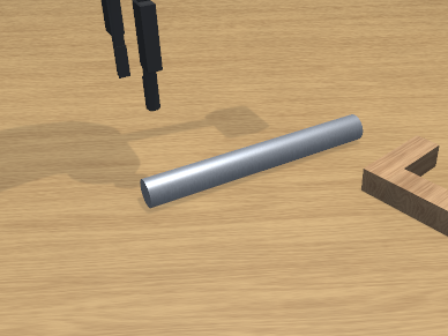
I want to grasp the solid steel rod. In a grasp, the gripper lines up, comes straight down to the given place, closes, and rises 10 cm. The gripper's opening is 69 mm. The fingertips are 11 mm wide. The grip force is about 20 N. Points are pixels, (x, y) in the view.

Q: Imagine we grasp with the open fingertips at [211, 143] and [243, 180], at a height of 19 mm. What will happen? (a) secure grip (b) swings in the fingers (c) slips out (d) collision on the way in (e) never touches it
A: c
